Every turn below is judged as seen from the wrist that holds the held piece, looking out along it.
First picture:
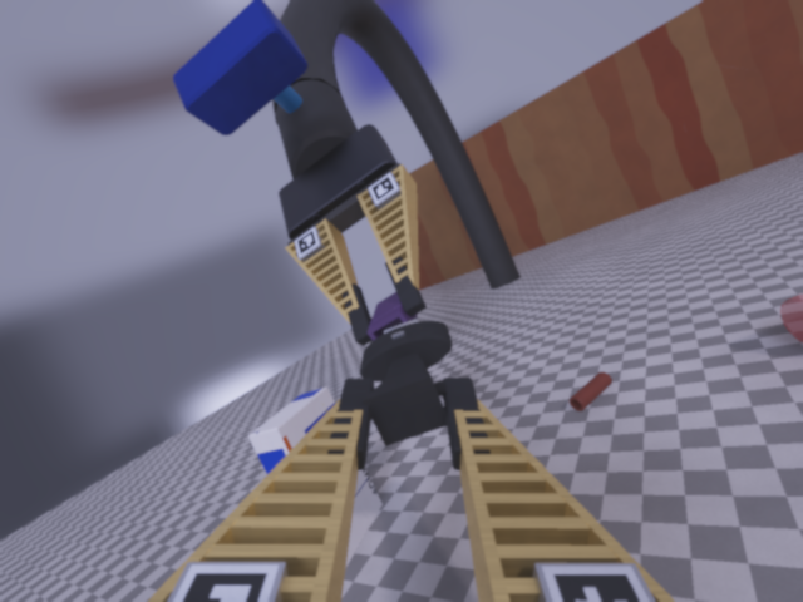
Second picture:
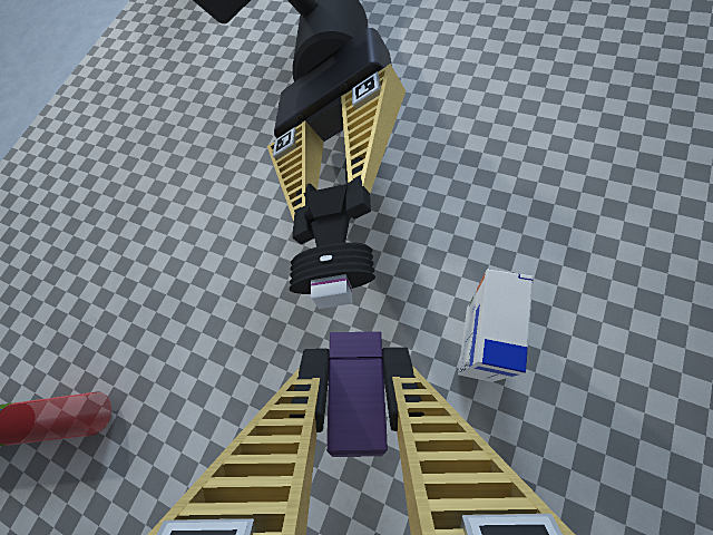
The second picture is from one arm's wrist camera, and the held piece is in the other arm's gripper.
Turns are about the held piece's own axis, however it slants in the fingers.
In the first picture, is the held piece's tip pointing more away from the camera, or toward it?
away
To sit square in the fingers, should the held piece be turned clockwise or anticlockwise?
clockwise
